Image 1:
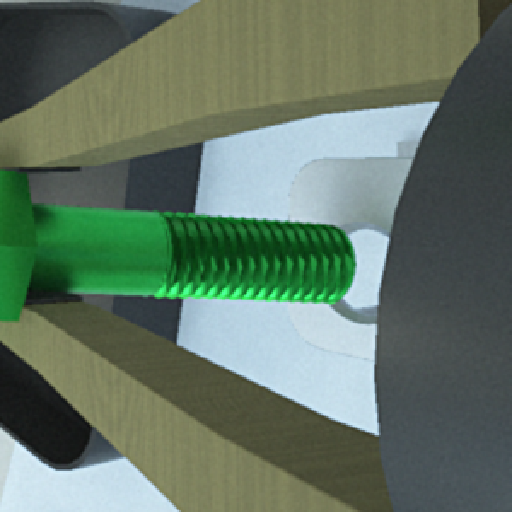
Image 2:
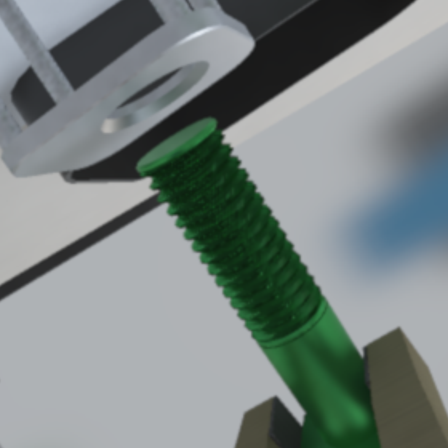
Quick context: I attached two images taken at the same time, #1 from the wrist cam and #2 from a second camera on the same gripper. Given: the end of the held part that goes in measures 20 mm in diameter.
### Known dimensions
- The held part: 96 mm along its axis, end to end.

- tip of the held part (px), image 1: [329, 263]
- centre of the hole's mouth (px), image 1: [361, 273]
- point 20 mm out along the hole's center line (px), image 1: [308, 278]
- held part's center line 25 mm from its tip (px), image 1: [238, 258]
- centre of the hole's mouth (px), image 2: [156, 97]
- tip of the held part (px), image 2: [174, 141]
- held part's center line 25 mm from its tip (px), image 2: [237, 238]
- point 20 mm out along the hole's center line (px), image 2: [210, 182]
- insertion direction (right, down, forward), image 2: [-0.54, -0.84, -0.10]
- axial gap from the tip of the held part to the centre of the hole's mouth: 9 mm
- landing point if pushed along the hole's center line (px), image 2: [151, 105]
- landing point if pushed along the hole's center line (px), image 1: [351, 261]

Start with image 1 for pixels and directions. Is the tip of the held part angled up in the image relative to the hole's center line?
no

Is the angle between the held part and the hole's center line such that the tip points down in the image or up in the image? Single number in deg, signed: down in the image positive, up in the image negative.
8

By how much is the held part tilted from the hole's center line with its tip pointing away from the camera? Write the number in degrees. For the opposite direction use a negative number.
-15

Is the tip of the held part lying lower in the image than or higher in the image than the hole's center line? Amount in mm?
3 mm higher

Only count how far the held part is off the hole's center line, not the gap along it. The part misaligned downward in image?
No

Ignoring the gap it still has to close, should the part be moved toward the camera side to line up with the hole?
Yes

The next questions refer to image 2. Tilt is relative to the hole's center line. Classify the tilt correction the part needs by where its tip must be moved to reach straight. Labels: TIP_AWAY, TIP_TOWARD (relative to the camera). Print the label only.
TIP_AWAY

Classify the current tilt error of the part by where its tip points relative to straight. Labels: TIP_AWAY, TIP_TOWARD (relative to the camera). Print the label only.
TIP_TOWARD

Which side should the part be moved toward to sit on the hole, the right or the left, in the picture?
right

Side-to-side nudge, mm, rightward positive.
2 mm
